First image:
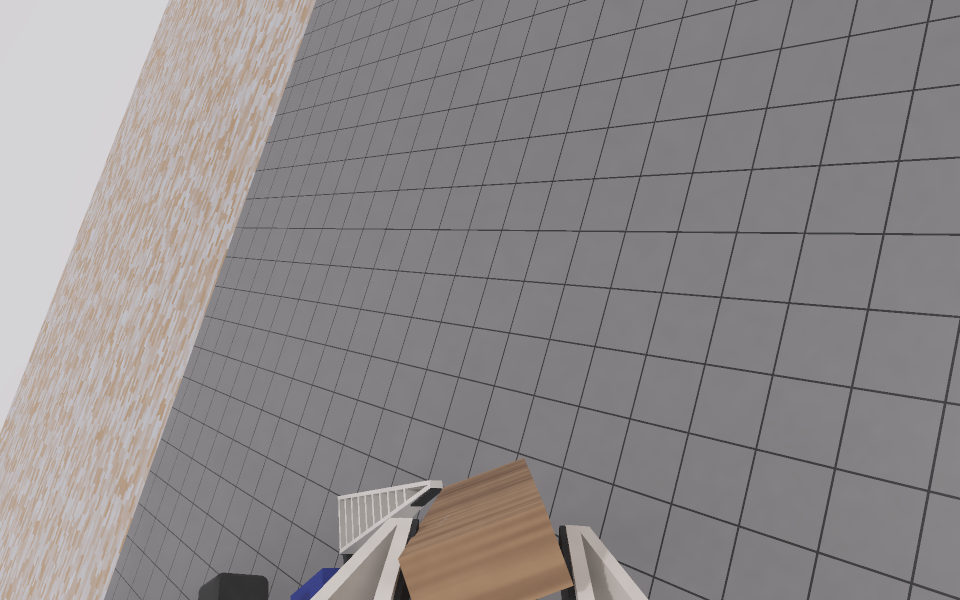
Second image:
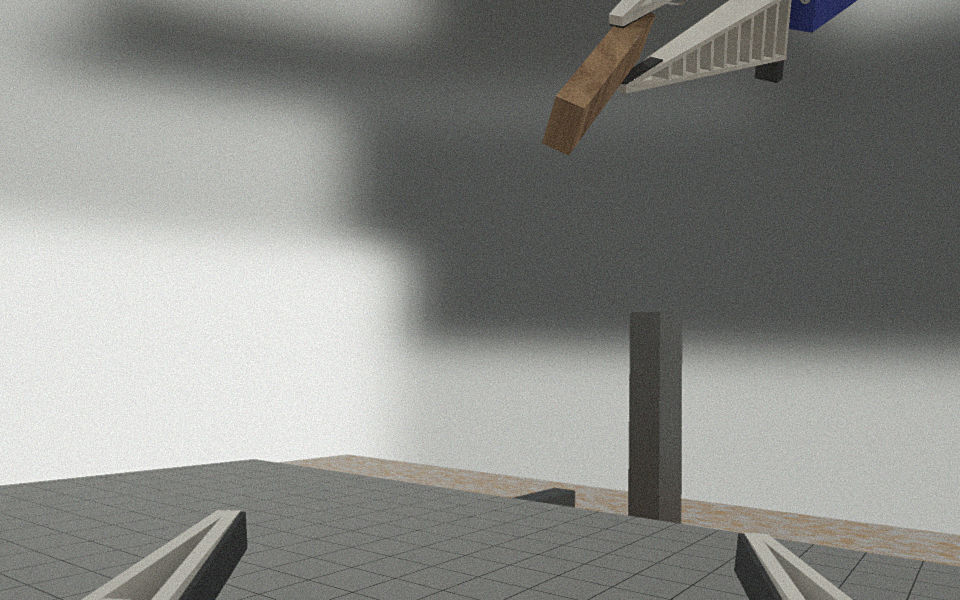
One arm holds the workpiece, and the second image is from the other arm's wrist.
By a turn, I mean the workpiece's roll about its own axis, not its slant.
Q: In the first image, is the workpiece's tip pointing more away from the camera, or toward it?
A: Away

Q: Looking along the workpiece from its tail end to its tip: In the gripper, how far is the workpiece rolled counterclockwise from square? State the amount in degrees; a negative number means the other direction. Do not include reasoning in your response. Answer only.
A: +22
